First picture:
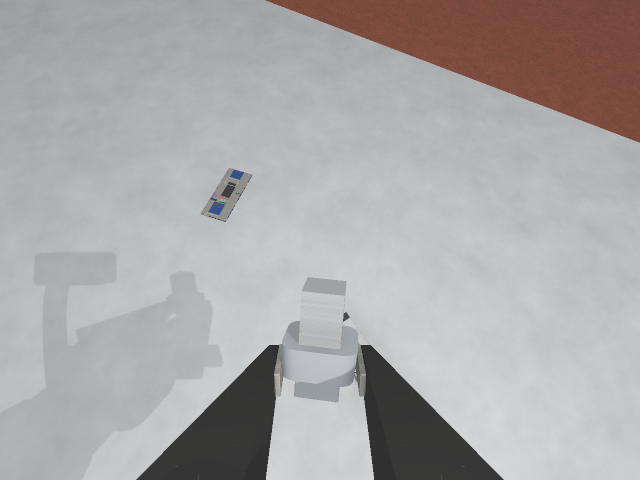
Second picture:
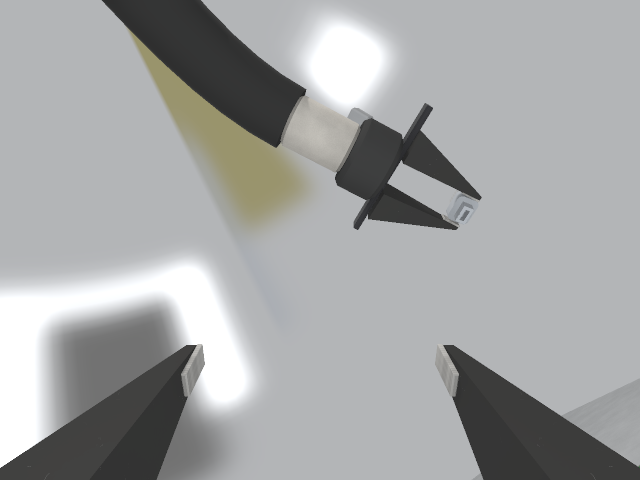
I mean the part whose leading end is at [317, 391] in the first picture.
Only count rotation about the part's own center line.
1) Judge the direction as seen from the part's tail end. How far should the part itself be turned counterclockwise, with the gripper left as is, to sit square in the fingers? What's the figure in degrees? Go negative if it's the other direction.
6.7
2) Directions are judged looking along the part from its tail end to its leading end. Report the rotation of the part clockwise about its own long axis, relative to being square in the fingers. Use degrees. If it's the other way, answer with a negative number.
6.7
